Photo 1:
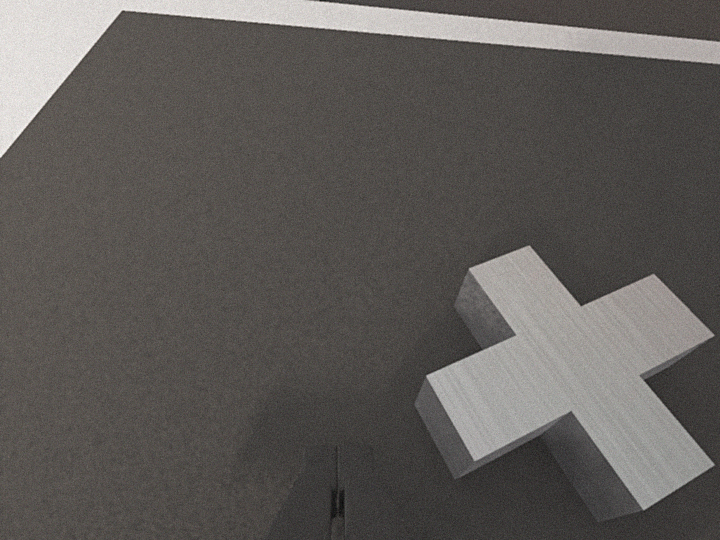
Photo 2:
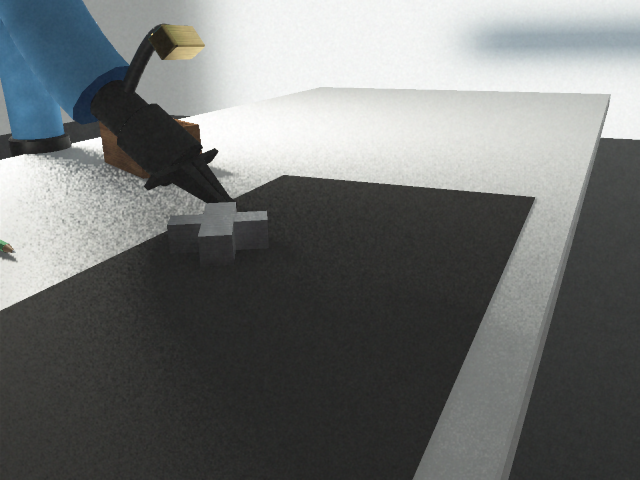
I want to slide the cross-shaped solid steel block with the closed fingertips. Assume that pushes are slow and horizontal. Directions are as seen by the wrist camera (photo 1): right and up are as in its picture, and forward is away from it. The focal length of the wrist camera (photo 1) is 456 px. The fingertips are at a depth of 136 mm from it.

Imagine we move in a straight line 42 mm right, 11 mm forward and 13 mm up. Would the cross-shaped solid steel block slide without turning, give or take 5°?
Yes.

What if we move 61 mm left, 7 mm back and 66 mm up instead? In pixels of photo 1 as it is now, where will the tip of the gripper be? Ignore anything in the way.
(120, 234)

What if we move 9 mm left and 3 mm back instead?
(305, 463)

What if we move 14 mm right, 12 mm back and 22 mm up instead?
(388, 397)

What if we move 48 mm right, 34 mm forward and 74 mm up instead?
(472, 223)

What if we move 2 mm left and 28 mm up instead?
(331, 366)
